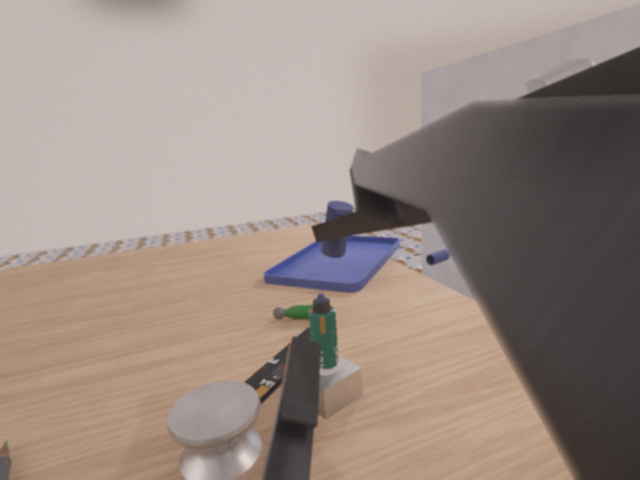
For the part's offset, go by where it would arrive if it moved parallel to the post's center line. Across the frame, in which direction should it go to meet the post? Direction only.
left

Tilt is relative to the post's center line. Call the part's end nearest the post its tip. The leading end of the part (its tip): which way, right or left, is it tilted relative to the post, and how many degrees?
Left, 11.3°

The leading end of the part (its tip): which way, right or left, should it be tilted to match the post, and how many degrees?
Right, 11.3°

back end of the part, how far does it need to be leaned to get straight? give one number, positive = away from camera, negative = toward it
+12.0°

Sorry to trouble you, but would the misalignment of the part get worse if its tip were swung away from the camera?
Yes

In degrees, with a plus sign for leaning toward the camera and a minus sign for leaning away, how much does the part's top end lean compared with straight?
+12.0°
